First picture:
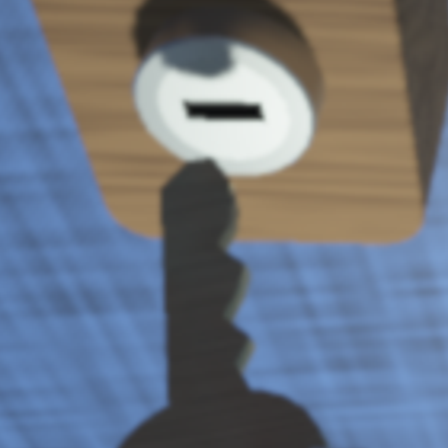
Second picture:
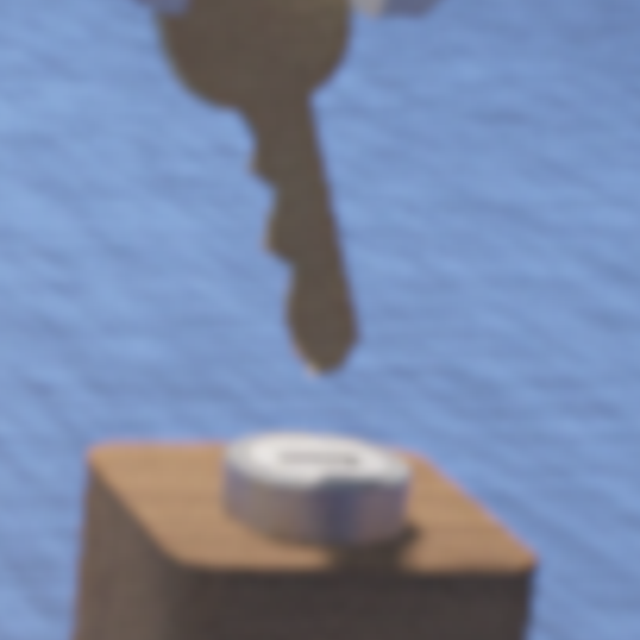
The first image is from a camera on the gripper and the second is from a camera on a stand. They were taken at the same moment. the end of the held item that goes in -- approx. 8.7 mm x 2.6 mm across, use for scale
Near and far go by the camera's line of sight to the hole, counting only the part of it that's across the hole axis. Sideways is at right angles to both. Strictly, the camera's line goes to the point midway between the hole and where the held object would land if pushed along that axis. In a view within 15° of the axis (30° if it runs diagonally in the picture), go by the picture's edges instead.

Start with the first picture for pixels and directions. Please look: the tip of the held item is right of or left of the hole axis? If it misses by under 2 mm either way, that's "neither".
neither
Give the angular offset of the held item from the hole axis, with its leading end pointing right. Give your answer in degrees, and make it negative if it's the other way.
-19
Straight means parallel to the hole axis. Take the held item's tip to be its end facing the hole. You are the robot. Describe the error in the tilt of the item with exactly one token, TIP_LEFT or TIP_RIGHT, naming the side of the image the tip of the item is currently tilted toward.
TIP_LEFT
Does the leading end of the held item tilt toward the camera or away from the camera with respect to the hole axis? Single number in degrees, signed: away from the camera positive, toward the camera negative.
-7
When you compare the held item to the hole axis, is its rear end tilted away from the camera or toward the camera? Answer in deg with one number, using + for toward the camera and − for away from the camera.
-7
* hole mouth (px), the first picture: (224,110)
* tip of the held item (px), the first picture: (202,164)
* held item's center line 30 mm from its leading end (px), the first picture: (216,409)
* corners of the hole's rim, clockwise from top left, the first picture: (181,99), (261,101), (266,122), (187,120)
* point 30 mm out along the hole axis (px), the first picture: (148,299)
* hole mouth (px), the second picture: (318,458)
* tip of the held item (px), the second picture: (327,374)
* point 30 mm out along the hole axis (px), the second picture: (347,187)
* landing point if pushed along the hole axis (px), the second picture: (318,458)
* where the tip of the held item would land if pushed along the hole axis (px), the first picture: (224,111)
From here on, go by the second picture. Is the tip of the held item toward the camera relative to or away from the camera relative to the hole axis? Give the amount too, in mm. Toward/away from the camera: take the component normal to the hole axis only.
away, 0.1 mm
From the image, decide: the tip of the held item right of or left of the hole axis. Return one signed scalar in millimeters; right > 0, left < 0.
0.0
